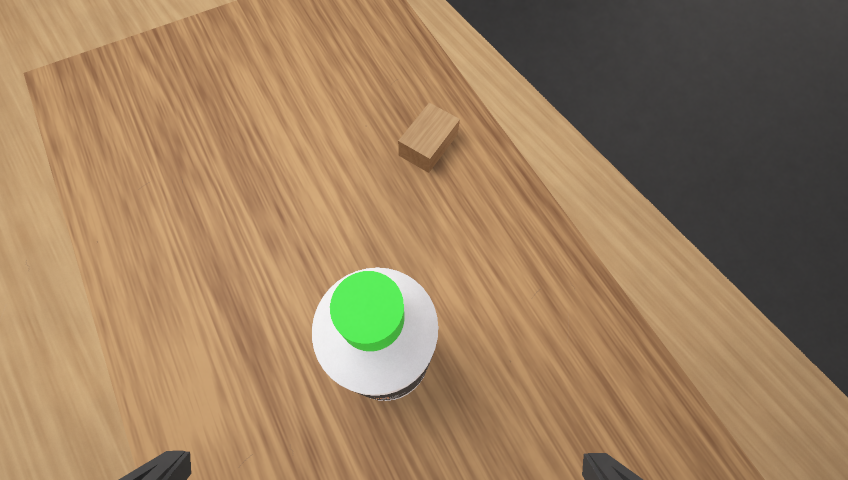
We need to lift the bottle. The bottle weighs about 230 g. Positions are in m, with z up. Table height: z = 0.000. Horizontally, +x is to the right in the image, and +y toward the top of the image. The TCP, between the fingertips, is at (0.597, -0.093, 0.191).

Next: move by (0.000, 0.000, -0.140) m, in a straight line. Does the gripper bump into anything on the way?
No.

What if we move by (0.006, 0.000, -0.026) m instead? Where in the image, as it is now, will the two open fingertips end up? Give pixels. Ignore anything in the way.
(253, 452) and (568, 454)

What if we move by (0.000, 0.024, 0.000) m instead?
(210, 356) and (569, 360)

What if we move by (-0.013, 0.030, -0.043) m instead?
(228, 354) and (490, 357)
